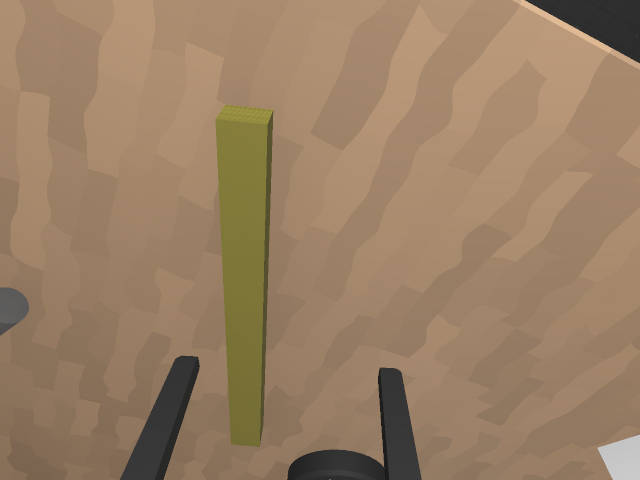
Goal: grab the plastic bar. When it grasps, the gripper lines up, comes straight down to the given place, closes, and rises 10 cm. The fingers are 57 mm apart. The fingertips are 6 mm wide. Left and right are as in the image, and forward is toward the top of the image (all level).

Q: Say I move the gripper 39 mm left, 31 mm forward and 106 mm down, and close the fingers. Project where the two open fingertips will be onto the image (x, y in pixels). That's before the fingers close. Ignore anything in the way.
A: (168, 136) and (287, 142)

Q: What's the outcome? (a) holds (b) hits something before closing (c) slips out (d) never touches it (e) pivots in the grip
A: a

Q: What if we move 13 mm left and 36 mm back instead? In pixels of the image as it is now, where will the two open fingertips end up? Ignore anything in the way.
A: (180, 425) and (335, 434)
